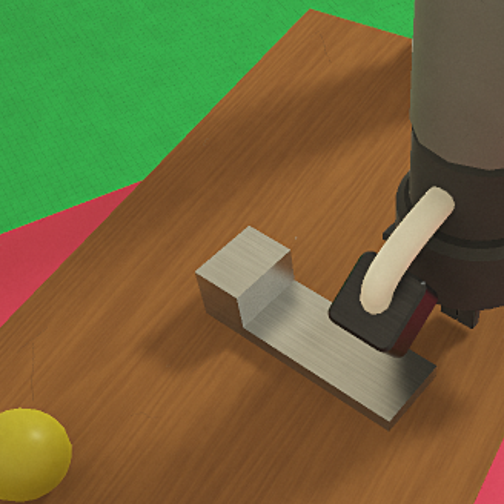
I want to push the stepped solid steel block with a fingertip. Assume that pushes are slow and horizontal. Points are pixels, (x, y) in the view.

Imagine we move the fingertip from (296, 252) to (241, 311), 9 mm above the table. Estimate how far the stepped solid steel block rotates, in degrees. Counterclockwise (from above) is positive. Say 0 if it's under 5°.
25
